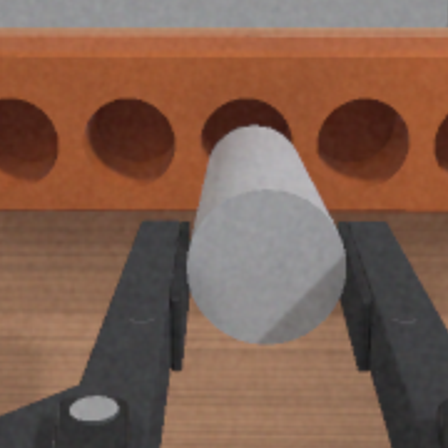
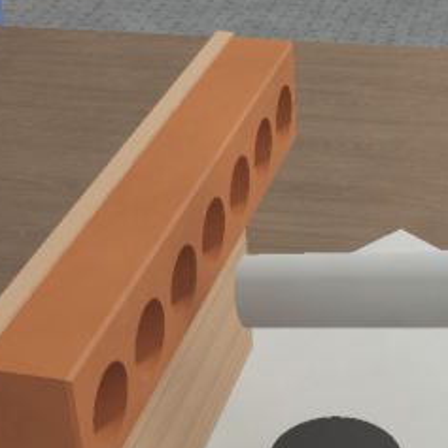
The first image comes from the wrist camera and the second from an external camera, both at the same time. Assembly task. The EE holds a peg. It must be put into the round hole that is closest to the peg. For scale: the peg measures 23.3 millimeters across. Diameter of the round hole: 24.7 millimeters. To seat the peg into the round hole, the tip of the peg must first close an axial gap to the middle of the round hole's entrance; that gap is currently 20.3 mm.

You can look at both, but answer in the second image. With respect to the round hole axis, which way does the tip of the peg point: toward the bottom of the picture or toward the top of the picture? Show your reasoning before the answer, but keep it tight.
Tip at (247, 291)
50 mm back along its center line: (402, 289)
If it were straight, that would be at (403, 309)
The difference has a component of 19.5 px toward the top of the picture
At about 3.27 px/mm, that's 19.5 / 3.27 = 6.0 mm
Its tail end leans asin(6.0 / 50) = 7° that way, so its tip points toward the bottom of the picture
=> down
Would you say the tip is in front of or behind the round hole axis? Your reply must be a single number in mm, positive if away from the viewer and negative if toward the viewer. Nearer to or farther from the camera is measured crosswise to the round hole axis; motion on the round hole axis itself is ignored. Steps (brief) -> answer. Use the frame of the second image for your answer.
The second image: tip at (247, 291), round hole at (184, 282)
The first image: tip at (254, 172), round hole at (246, 143)
Let g be the gap along the axis, d the offset away from the second image's camera, and s the offset downward in the second image
s ≈ 0.6 mm
In the second image it looks 20.1 mm out along the axis: 0.95 g + 0.31 d = 20.1
In the first image it looks 1.6 mm across the axis (right is positive): 0.78 d - 0.62 s = 1.6
Solving: g = 20.3 mm, d = 2.5 mm
=> 2.5
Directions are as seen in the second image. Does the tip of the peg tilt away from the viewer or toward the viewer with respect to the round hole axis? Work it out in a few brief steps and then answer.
If it were straight, the peg would be seen about 75° from end-on
It's seen about 70° from end-on
Its tail end leans 75 - 70 = 5° toward the viewer, so its tip points away from the viewer
=> away
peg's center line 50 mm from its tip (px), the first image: (258, 209)
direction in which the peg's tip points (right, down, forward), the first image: [0.01, -0.17, 0.99]
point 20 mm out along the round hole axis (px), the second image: (244, 289)
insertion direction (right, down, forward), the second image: [-0.96, -0.10, 0.25]
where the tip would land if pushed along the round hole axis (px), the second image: (186, 284)
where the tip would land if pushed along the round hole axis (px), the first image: (252, 151)
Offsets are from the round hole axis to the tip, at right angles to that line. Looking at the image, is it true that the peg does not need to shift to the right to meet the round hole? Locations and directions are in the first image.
Yes
